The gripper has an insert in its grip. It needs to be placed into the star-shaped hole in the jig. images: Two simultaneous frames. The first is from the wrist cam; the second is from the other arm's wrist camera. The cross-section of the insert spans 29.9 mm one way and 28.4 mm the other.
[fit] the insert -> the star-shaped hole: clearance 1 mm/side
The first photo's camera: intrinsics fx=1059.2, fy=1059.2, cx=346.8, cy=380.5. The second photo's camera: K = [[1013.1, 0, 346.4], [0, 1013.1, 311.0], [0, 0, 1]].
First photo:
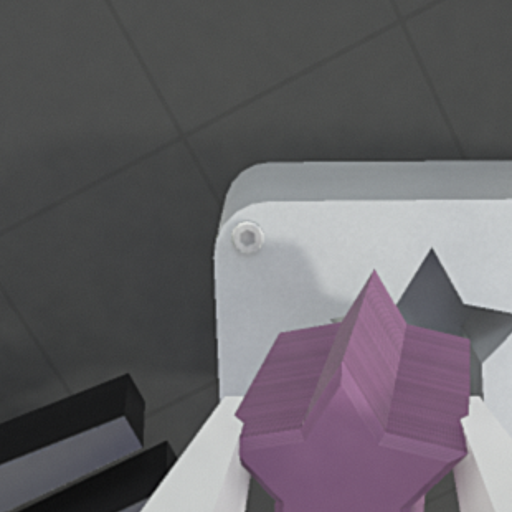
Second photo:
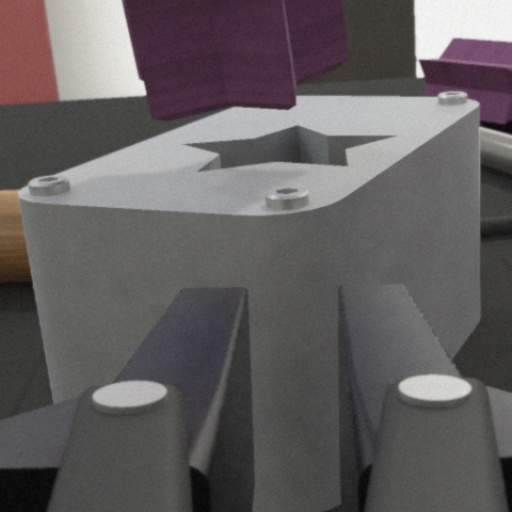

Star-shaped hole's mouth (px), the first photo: (428, 348)
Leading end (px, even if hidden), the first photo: (374, 362)
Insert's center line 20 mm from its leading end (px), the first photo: (361, 410)
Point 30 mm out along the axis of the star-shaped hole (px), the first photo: (457, 416)
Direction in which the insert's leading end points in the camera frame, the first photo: [0.11, -0.35, 0.93]
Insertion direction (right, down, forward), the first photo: [-0.06, -0.35, 0.93]
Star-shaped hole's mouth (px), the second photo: (284, 147)
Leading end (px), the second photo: (239, 88)
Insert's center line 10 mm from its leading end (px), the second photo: (226, 14)
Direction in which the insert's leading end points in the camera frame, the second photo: [0.11, 0.86, 0.50]
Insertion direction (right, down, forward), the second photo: [0.05, 0.93, 0.36]
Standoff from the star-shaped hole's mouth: 10 mm
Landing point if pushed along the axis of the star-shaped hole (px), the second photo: (245, 162)
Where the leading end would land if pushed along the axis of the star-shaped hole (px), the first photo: (368, 342)

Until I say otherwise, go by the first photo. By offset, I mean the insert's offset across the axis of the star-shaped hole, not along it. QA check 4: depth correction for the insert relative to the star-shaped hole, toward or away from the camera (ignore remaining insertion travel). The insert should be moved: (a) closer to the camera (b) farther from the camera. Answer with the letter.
b

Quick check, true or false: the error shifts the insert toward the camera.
True

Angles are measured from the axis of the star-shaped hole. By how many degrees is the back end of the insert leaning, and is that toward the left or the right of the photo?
9.6°, toward the left.

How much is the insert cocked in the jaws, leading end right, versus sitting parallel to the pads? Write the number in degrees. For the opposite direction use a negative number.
6.4

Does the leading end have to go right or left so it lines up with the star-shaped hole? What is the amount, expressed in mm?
9 mm right

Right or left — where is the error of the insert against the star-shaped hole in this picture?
Left
